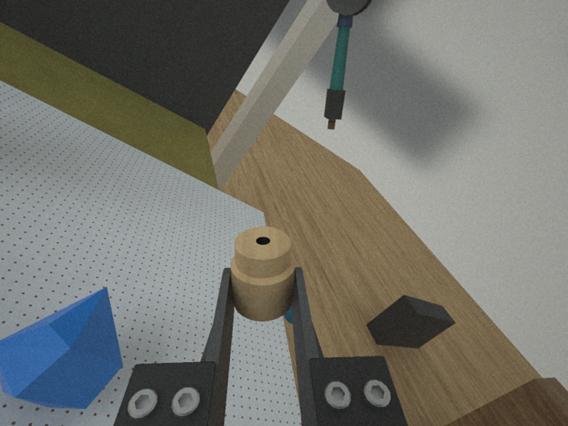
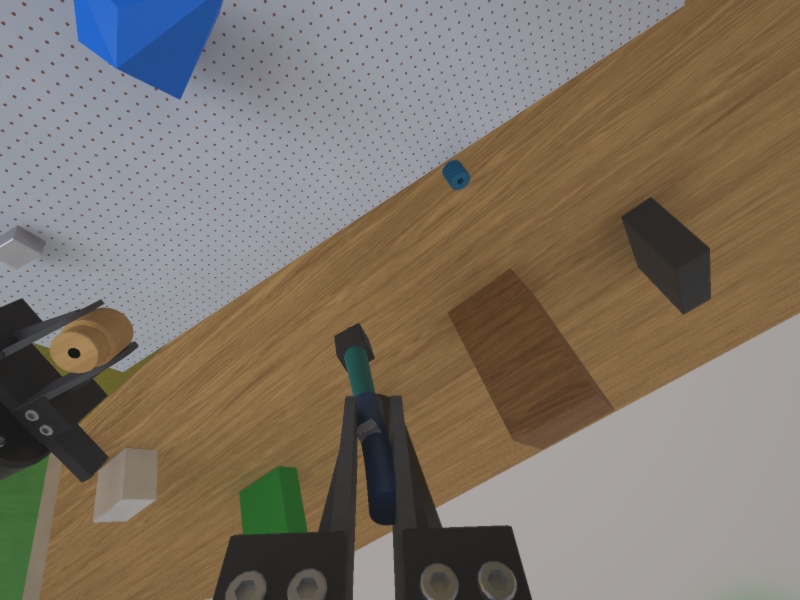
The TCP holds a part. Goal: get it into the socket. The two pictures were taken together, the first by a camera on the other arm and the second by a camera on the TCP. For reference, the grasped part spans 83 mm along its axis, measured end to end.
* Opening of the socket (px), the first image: x=263, y=240
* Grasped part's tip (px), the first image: x=330, y=129
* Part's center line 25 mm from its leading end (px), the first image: x=337, y=80
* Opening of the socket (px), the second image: x=74, y=353
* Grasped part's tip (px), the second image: x=350, y=332
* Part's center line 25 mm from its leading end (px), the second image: x=357, y=362
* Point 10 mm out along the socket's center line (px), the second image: x=56, y=365
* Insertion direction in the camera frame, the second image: [-0.11, -0.30, 0.95]
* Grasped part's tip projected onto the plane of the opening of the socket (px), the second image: x=350, y=321
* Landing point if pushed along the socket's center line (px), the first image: x=328, y=147
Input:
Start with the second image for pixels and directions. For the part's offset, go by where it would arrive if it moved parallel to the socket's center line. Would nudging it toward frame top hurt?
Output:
Yes
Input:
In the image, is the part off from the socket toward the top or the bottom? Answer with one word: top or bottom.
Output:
top
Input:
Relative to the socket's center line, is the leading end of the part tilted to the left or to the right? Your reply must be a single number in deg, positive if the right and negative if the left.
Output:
-5
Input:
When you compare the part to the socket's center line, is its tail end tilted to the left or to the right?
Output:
Right
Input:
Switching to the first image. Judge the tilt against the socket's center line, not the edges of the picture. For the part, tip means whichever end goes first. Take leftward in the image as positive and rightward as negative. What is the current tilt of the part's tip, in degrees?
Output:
2°
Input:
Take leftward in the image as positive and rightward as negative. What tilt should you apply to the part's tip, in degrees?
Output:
-2°
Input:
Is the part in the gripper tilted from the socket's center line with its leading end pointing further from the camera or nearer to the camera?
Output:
Nearer
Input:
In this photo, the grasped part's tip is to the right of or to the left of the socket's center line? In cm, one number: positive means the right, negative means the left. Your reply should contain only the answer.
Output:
2.26
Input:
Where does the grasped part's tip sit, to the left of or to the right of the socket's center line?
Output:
Right
